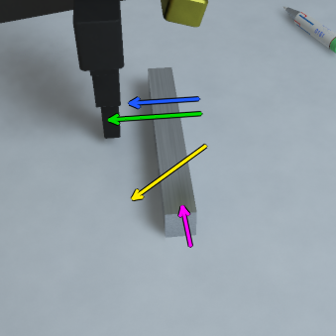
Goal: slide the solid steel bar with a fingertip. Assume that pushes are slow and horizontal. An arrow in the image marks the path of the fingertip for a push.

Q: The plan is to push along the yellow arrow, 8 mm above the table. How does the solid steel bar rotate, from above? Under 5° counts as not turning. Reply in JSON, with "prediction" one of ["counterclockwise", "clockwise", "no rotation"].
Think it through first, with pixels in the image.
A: The push goes from [205, 146] to [133, 198].
In the image, it goes mostly left.
The center of mass is at [169, 142].
The push's line passes below the center of mass.
Pushing left, below the center of mass, turns it clockwise.
Answer: {"prediction": "clockwise"}
